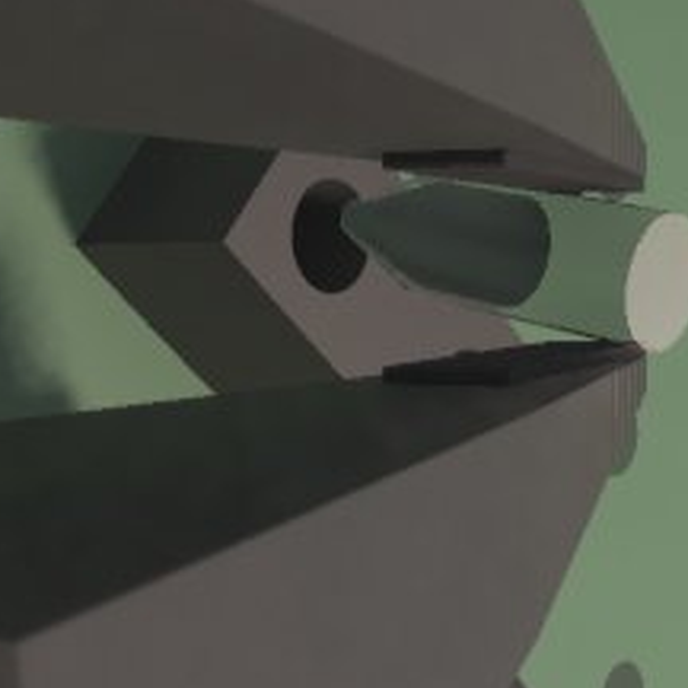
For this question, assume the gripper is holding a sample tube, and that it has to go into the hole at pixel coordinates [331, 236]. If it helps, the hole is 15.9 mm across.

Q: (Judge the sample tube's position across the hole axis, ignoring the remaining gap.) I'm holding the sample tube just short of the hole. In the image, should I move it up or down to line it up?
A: down

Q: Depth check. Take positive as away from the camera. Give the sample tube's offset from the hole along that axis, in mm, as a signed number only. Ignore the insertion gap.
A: -19.7

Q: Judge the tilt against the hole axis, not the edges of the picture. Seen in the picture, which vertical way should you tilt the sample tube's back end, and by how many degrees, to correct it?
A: Up, 10°
